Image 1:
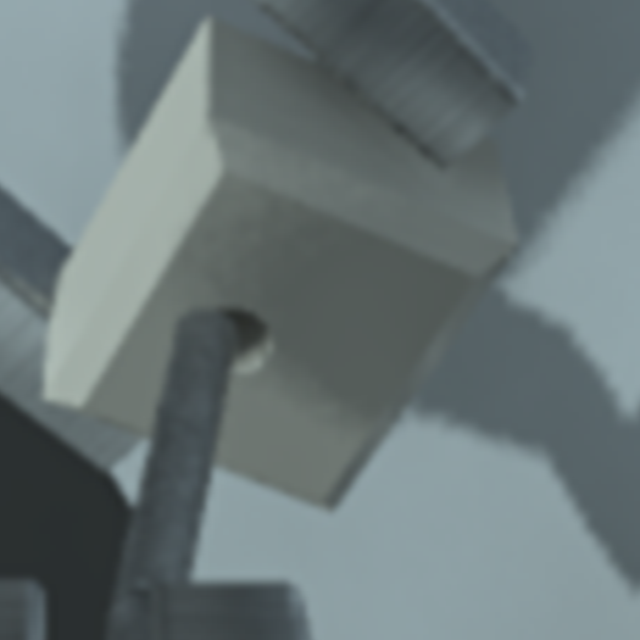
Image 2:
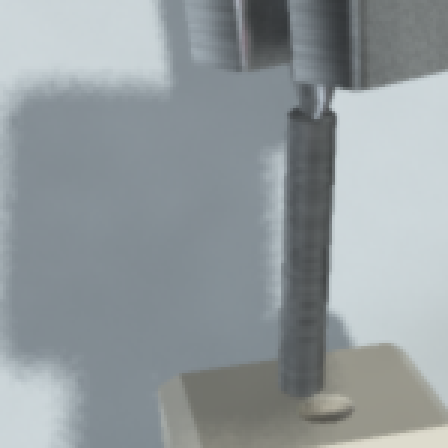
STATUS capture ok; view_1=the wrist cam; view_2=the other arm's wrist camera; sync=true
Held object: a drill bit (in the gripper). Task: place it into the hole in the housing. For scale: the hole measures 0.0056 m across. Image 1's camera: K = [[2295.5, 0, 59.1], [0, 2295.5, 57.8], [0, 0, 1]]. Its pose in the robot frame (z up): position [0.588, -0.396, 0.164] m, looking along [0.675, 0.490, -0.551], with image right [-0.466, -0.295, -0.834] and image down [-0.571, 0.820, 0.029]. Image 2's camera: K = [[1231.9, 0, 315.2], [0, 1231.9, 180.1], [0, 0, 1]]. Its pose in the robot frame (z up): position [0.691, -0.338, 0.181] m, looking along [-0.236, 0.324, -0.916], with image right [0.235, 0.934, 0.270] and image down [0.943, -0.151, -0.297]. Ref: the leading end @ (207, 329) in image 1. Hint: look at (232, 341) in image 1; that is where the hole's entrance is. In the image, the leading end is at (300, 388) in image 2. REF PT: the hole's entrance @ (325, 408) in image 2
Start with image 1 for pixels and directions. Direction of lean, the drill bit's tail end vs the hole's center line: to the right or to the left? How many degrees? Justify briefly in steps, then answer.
Leading end at (207, 329)
20 mm back along its center line: (167, 520)
If it were straight, that would be at (208, 519)
The difference has a component of 41.4 px to the left
At about 15.8 px/mm, that's 41.4 / 15.8 = 2.6 mm
Its tail end leans asin(2.6 / 20) = 7° that way, so its leading end points to the right
So: 7° left
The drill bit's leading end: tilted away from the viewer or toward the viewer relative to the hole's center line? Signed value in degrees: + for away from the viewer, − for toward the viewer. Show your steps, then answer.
If it were straight, the drill bit would be seen about 37° from end-on
It's seen about 38° from end-on
Its tail end leans 38 - 37 = 1° away from the viewer, so its leading end points toward the viewer
So: -1
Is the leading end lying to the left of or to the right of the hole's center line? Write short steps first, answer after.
Leading end at (207, 329), hole at (232, 341)
Gap along the axis ≈ 4.5 mm
Pushed straight in, it lands at (207, 291)
Its miss has a component of 24.0 px to the left
Scale that way ≈ 13.74 px/mm
Offset = 24.0 / 13.74 = 1.7 mm
So: Left
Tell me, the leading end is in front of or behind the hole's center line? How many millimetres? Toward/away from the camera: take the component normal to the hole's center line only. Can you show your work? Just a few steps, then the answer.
Image 1: leading end at (207, 329), hole at (232, 341)
Image 2: leading end at (300, 388), hole at (325, 408)
Let g be the gap along the axis, d the offset away from image 1's camera, and s the offset to the right in image 1
s ≈ -1.7 mm
In image 1 it looks -0.9 mm out along the axis: 0.6 g + 0.8 d + 0.01 s = -0.9
In image 2 it looks 2.1 mm out along the axis: 0.89 g + 0.29 d + 0.36 s = 2.1
Solving: g = 4.5 mm, d = -4.5 mm
So: 4.5 mm in front
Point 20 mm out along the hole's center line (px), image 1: (235, 524)
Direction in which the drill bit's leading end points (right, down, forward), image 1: [0.18, -0.51, 0.84]
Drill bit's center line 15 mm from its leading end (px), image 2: (306, 247)
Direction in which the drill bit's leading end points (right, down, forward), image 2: [-0.04, 0.93, 0.38]
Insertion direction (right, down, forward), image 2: [0.05, 0.96, 0.29]
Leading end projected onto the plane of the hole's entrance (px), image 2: (302, 430)
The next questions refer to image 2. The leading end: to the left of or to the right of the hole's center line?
Left
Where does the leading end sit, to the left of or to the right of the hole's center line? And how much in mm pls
2.4 mm left
